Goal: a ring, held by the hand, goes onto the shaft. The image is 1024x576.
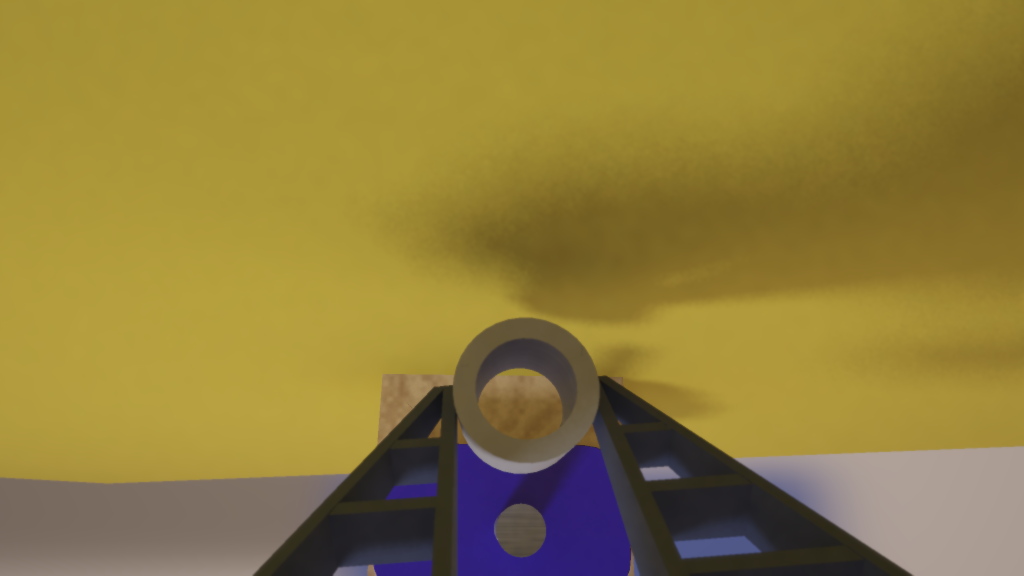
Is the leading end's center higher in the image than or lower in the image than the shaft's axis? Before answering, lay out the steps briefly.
Leading end at (520, 410), shaft at (521, 530)
Gap along the axis ≈ 12.1 mm
Pushed straight on, it lands at (517, 420)
Its miss has a component of 109.2 px toward the top of the picture
Scale that way ≈ 5.64 px/mm
Offset = 109.2 / 5.64 = 19.4 mm
Answer: Higher

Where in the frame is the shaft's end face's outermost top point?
(520, 503)

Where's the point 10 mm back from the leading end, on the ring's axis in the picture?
(523, 399)

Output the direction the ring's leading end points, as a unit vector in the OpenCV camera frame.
[-0.02, 0.35, 0.94]

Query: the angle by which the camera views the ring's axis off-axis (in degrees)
10

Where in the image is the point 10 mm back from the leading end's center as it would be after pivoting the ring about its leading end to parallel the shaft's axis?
(523, 399)
